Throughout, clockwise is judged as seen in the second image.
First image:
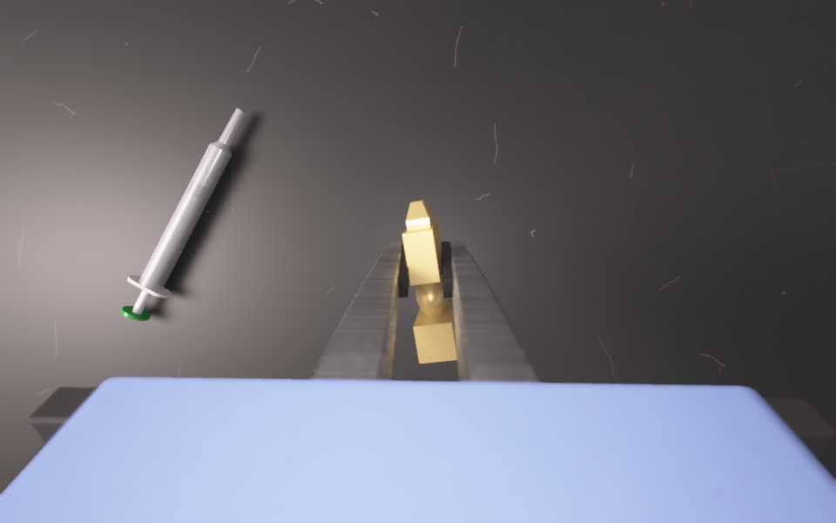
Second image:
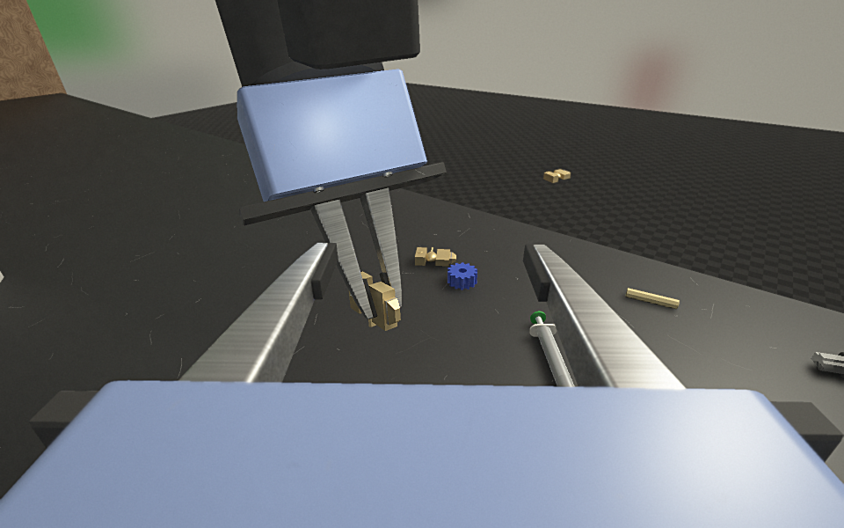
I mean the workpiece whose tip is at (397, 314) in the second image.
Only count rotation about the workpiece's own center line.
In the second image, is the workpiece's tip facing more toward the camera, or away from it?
Toward

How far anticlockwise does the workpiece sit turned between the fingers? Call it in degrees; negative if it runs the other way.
-6
